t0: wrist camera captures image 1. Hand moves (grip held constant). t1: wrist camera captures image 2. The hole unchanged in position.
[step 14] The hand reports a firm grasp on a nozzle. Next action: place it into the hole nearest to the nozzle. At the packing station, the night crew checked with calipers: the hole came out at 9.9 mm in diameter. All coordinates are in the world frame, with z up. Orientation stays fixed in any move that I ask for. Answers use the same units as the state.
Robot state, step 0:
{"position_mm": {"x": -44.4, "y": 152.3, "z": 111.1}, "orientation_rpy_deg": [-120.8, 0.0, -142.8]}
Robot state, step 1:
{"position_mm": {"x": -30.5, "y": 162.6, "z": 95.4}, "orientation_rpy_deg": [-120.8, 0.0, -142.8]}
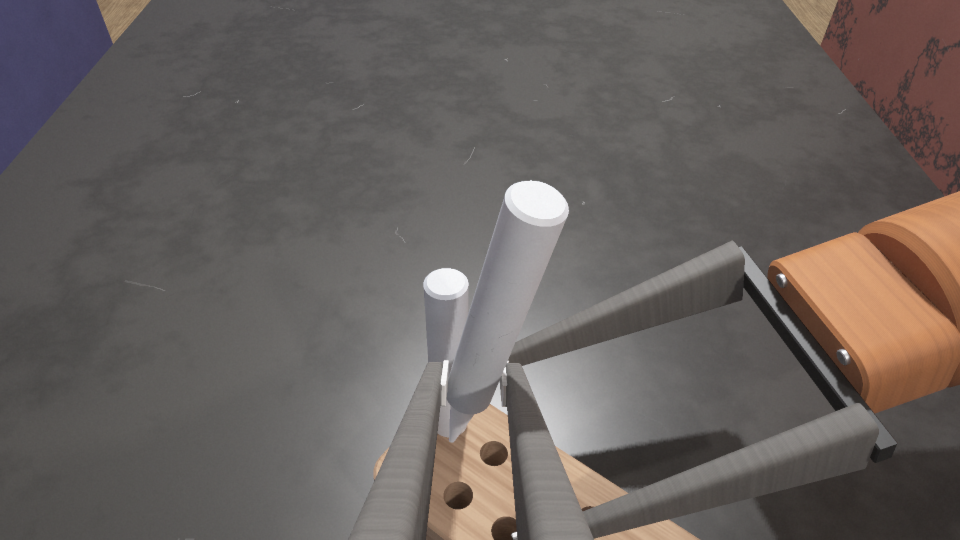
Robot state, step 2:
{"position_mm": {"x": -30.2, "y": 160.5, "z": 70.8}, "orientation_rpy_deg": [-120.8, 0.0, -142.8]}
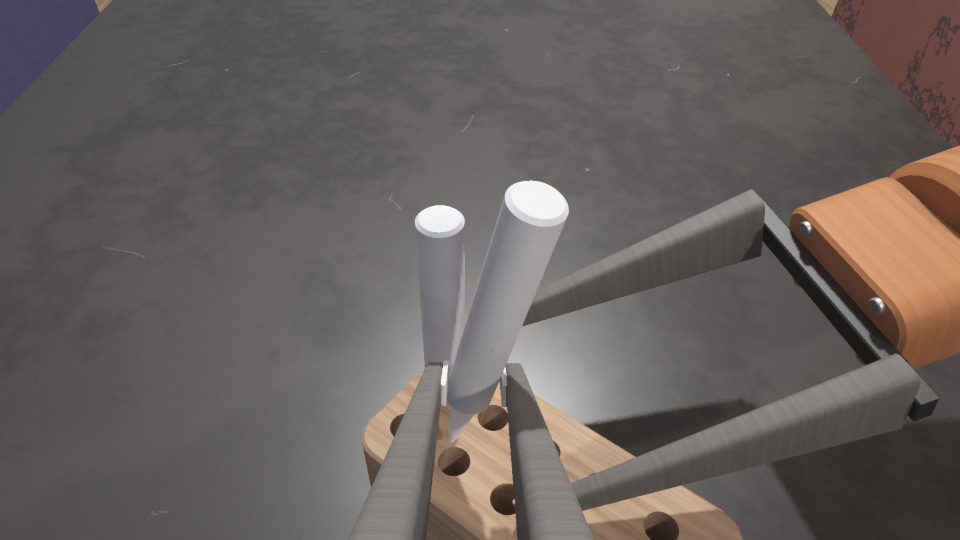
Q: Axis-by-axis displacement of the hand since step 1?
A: {"x": 0.3, "y": -2.1, "z": -24.6}

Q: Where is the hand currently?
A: {"x": -30.2, "y": 160.5, "z": 70.8}

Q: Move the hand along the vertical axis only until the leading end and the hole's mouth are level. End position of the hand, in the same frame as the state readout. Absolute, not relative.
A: {"x": -30.2, "y": 160.5, "z": 64.0}
